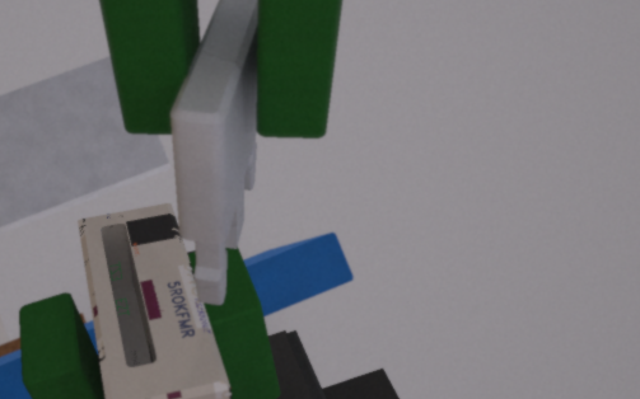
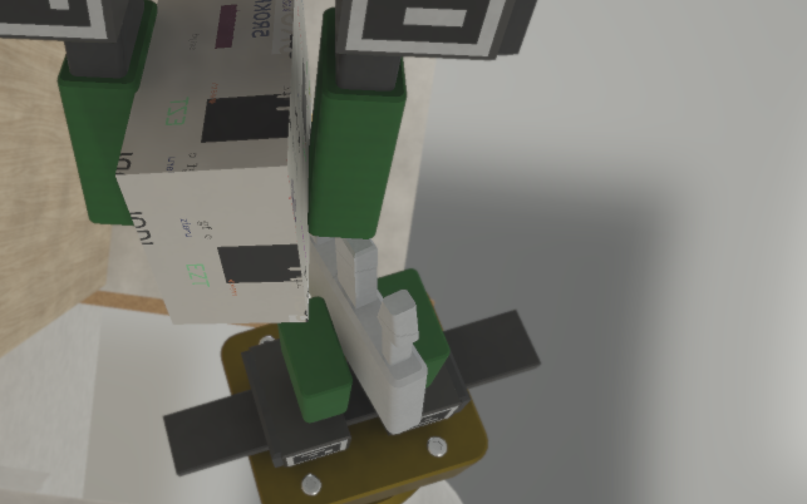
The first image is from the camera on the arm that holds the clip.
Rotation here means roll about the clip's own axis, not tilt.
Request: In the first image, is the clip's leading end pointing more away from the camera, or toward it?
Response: Away
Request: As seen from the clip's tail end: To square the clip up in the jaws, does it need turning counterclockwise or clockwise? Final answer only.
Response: Counterclockwise
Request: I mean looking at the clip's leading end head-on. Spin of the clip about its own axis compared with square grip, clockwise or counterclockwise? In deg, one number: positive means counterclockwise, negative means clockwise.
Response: 8
